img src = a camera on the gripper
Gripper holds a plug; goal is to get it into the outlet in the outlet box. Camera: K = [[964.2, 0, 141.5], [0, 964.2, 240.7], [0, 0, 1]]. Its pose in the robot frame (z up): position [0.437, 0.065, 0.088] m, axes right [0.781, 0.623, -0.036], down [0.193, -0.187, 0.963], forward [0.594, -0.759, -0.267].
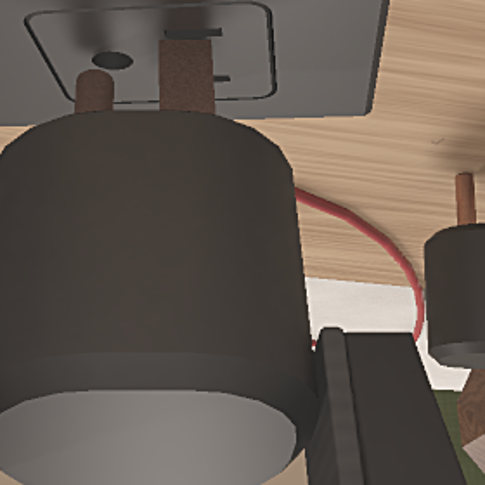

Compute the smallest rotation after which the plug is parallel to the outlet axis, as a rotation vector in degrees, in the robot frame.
[16, 10, 0]
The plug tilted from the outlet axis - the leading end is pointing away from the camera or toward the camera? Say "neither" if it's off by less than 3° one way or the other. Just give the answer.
Away
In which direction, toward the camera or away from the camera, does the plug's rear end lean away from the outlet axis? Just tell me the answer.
Toward
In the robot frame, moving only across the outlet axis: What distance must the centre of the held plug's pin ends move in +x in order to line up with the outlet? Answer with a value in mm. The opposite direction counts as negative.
1.2
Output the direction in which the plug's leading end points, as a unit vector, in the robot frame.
[0.18, -0.28, -0.94]
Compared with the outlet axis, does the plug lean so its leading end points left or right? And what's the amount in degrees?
Left, 2°
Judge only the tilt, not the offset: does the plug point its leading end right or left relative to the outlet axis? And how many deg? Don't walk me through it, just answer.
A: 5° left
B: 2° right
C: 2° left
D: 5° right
C
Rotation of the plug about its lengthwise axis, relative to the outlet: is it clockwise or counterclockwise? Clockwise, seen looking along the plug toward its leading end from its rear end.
Clockwise
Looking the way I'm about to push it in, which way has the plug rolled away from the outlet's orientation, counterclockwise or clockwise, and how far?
Clockwise, 9°.
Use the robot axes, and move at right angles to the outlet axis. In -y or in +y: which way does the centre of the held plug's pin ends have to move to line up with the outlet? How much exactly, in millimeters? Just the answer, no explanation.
+y, 1.6 mm
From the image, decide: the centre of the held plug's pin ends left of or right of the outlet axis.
Left
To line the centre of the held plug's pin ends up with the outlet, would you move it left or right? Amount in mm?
Right, 2.0 mm
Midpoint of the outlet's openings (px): [158, 59]
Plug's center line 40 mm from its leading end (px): [142, 365]
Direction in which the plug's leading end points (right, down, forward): [0.00, -0.82, 0.57]
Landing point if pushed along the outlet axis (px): [142, 60]
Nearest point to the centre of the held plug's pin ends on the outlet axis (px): [157, 78]
